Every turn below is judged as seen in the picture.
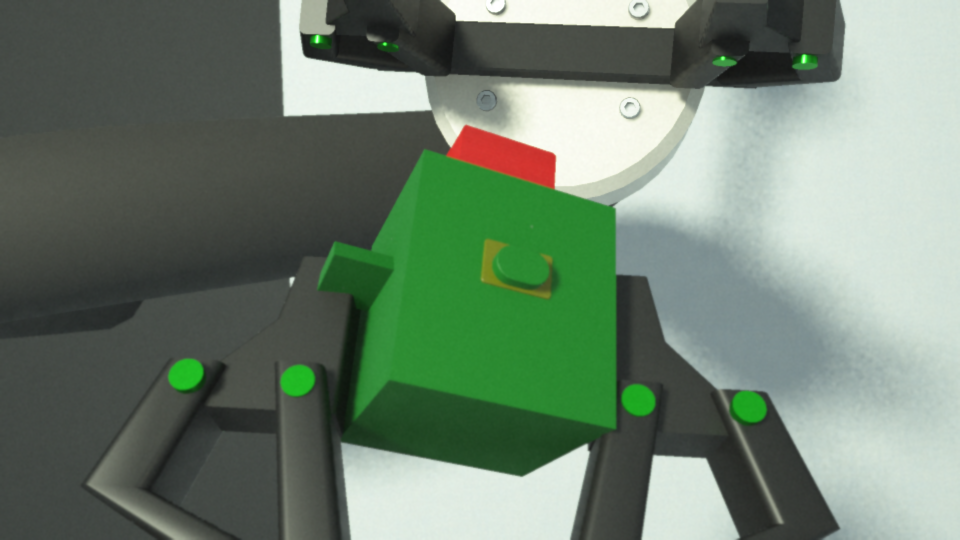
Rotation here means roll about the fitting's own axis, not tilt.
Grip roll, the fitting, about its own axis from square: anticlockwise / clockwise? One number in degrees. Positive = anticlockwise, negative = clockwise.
-19
